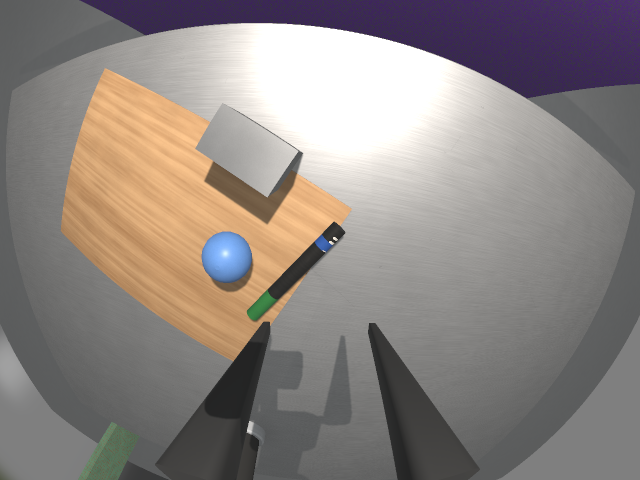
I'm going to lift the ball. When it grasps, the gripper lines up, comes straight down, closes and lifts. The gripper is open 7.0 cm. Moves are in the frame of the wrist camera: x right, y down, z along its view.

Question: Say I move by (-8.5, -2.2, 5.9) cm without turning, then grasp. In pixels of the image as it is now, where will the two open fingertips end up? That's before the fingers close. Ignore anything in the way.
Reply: (198, 279) and (265, 283)

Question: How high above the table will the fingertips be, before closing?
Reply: 3.5 cm

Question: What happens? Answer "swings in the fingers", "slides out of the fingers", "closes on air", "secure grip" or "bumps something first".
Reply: slides out of the fingers
